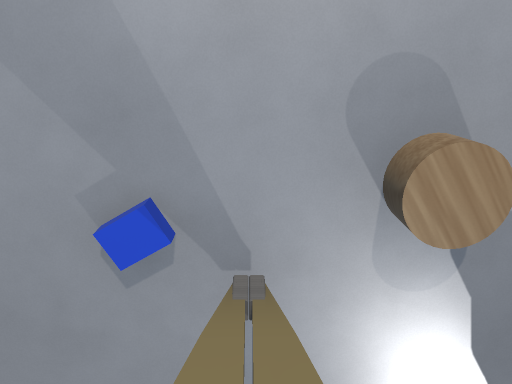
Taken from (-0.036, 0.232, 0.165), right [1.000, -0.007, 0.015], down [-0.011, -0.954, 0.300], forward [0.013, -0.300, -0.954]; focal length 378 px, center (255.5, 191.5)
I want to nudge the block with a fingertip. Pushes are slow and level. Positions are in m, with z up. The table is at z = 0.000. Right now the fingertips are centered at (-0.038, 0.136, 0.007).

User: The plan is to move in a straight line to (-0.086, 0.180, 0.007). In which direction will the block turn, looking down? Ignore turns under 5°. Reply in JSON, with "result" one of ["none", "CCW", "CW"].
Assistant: {"result": "CCW"}

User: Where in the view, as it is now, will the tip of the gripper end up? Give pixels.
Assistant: (137, 196)

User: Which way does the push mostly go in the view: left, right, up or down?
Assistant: left

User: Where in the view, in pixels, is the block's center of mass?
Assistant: (135, 234)

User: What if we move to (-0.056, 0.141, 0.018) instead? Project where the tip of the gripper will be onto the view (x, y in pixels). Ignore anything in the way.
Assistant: (205, 287)

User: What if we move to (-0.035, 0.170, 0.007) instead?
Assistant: (253, 217)

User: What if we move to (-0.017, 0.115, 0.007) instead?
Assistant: (292, 320)

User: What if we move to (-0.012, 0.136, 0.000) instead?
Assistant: (300, 277)
